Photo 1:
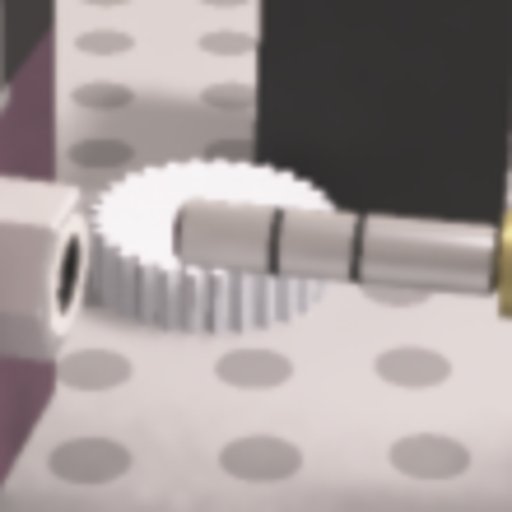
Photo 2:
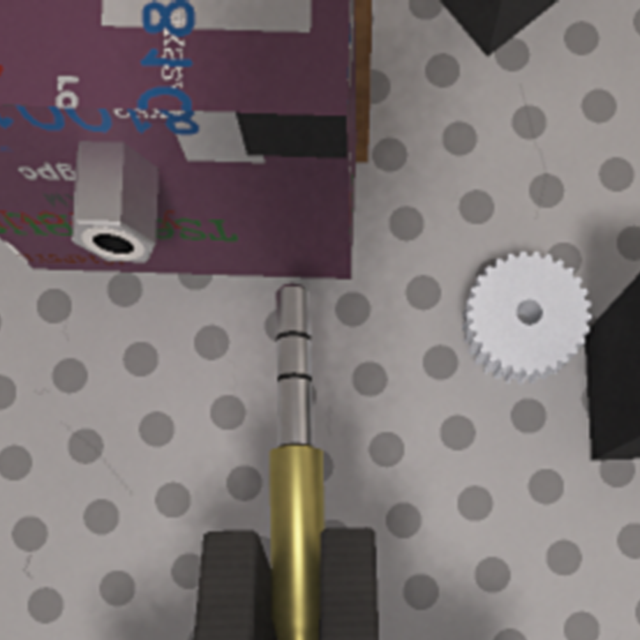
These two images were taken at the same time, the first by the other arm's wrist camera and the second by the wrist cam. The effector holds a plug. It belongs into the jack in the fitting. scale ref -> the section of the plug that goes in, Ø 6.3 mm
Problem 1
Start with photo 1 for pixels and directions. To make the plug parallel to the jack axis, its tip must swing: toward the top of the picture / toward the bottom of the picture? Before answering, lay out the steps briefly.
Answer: Tip at [176, 231]
30 mm back along its center line: [502, 263]
If it were straight, that would be at [500, 272]
The difference has a component of 9.4 px toward the top of the picture
At about 11.22 px/mm, that's 9.4 / 11.22 = 0.8 mm
Its tail end leans asin(0.8 / 30) = 2° that way, so its tip points toward the bottom of the picture
=> up
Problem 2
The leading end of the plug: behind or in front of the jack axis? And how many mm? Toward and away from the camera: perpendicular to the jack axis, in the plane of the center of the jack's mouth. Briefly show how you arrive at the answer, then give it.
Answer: Photo 1: tip at [176, 231], jack at [68, 274]
Photo 2: tip at [292, 289], jack at [113, 244]
Let g be the gap along the axis, d the offset away from photo 1's camera, and s the offset downward in photo 1
s ≈ -4.8 mm
In photo 1 it looks 9.1 mm out along the axis: 0.97 g + 0.25 d = 9.1
In photo 2 it looks 30.5 mm across the axis (right is positive): 0.99 d - 0.11 s = 30.5
Solving: g = 1.6 mm, d = 30.3 mm
=> behind, 30.3 mm
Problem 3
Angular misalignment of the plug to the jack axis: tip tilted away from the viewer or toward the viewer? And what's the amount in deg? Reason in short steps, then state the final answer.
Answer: If it were straight, the plug would be seen about 78° from end-on
It's seen about 81° from end-on
Its tail end leans 81 - 78 = 3° away from the viewer, so its tip points toward the viewer
=> toward, 3°
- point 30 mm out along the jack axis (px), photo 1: [441, 323]
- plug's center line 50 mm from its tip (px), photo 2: [298, 561]
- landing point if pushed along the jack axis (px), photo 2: [293, 280]
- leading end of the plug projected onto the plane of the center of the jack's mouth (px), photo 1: [159, 229]
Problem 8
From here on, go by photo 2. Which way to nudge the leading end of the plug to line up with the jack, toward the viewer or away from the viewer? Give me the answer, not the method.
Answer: toward
